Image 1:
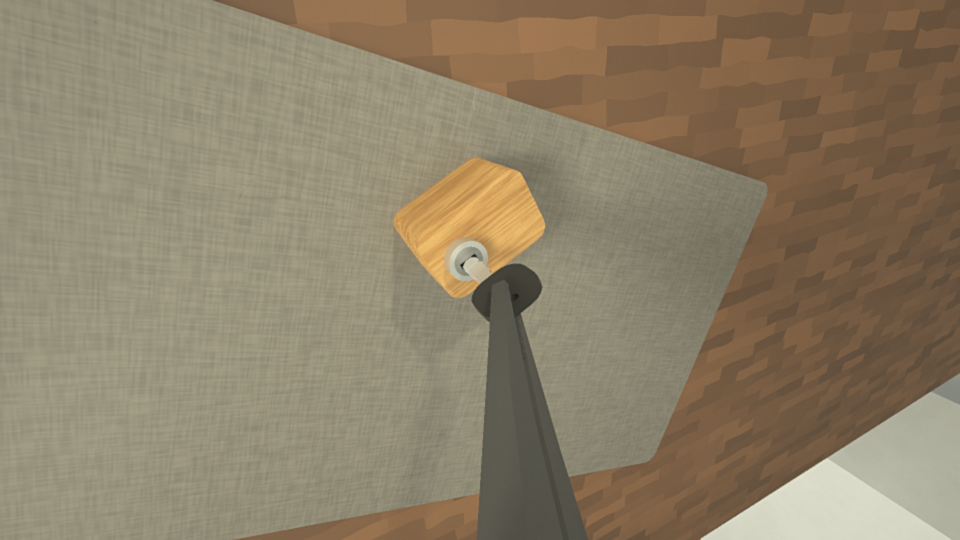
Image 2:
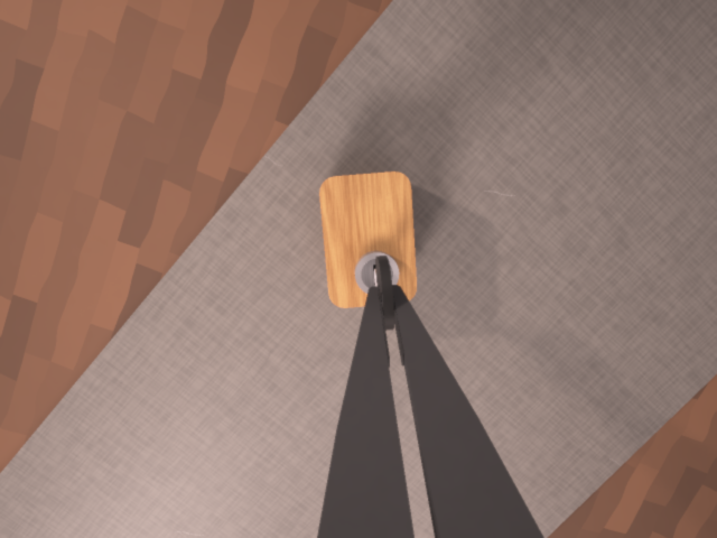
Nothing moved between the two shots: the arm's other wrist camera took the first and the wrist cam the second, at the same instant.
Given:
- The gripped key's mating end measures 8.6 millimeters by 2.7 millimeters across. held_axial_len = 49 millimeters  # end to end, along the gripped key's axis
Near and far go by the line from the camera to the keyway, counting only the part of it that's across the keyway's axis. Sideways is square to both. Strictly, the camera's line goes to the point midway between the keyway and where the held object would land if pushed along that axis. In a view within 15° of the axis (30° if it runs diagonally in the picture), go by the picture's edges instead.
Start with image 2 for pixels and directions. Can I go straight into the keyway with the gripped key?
Yes. It's lined up and straight, so push it straight in.
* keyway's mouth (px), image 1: (468, 261)
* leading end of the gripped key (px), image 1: (469, 261)
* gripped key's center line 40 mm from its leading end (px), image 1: (511, 296)
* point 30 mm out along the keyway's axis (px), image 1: (498, 286)
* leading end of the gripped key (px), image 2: (377, 274)
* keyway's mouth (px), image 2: (377, 274)
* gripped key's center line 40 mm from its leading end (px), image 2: (385, 294)
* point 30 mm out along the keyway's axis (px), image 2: (382, 288)
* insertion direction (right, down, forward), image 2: [-0.03, -0.18, 0.98]
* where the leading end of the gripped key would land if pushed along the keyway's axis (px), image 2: (377, 274)
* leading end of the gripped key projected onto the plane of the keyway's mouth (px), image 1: (468, 261)
